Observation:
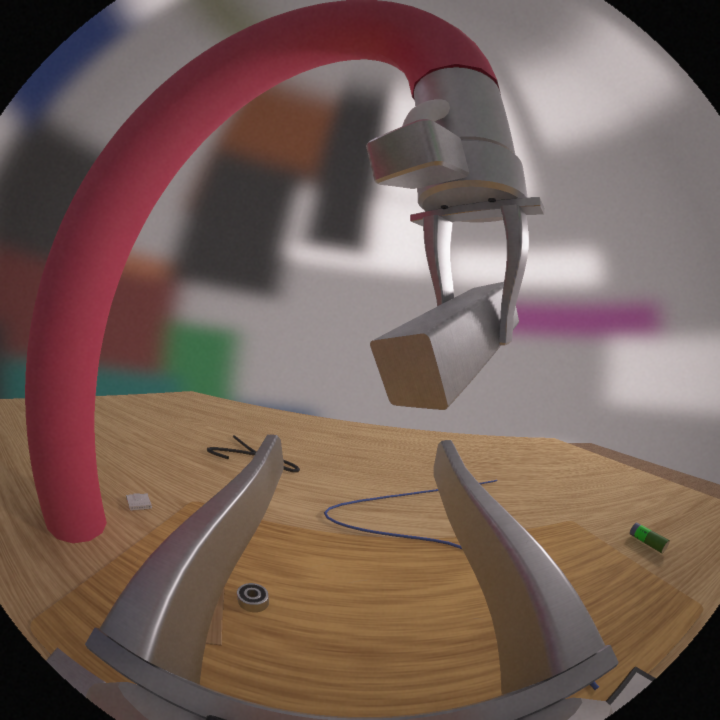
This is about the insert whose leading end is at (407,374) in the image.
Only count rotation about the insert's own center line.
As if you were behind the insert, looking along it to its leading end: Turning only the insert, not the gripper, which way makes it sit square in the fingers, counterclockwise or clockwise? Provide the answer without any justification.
counterclockwise
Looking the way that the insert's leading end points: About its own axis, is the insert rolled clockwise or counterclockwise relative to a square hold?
clockwise
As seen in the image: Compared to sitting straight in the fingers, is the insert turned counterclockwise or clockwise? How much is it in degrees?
12° counterclockwise
